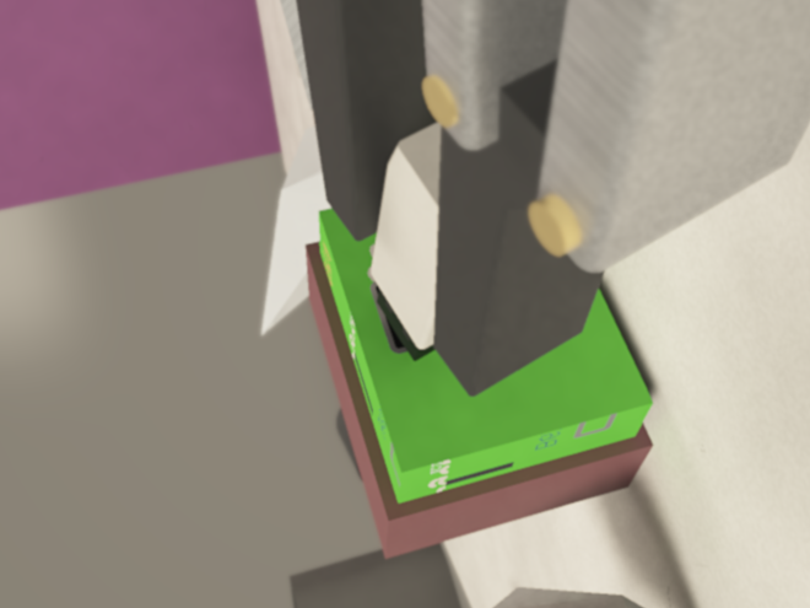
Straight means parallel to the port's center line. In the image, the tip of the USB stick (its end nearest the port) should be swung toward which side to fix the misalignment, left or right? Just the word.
right

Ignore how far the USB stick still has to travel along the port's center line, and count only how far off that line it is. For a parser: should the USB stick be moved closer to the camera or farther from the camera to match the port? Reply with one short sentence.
It should be moved farther from the camera.

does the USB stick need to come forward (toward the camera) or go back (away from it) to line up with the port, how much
back, 4 mm

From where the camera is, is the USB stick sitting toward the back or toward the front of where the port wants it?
front

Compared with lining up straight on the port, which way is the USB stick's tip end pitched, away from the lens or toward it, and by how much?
Away from the lens, 11°

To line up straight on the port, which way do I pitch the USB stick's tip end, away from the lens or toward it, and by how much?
Toward the lens, 11°

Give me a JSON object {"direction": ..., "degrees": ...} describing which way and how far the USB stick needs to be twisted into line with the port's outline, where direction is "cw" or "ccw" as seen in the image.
{"direction": "cw", "degrees": 15}

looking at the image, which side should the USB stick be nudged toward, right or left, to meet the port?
left

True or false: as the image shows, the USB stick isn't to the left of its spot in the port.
True
